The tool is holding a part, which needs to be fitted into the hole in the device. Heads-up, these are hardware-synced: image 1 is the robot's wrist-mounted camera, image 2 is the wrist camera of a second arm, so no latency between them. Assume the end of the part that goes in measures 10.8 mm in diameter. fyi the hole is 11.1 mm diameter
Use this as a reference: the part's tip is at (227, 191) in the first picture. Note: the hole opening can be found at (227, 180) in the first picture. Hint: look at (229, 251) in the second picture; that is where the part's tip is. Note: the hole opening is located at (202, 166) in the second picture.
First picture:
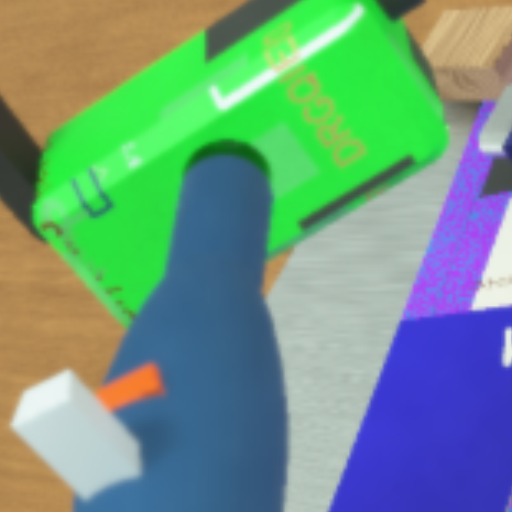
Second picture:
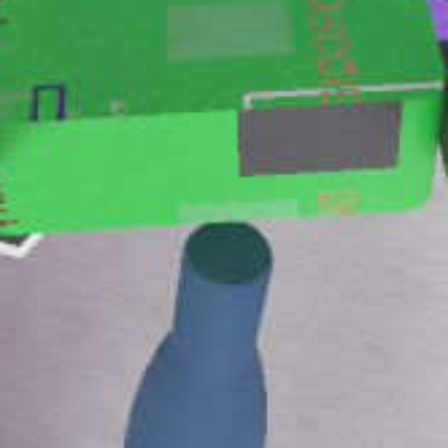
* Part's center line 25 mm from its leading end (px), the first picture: (206, 328)
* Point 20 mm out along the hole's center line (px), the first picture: (229, 267)
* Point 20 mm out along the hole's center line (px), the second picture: (209, 271)
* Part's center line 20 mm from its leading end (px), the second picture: (212, 345)
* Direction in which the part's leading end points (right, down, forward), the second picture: [0.11, -0.72, -0.68]
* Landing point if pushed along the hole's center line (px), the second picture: (226, 191)
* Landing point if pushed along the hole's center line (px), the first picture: (225, 146)
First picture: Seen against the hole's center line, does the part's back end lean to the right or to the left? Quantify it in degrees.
6° left
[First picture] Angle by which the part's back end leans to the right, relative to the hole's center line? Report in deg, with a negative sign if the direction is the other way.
-6
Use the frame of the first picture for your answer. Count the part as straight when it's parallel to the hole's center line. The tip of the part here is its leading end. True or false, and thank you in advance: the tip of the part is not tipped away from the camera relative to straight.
True
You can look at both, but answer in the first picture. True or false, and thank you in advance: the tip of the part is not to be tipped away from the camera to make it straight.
False
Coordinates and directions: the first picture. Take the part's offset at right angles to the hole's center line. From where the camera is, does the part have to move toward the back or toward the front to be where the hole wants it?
back
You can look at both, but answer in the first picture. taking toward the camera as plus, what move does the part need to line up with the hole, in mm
-4.6 mm
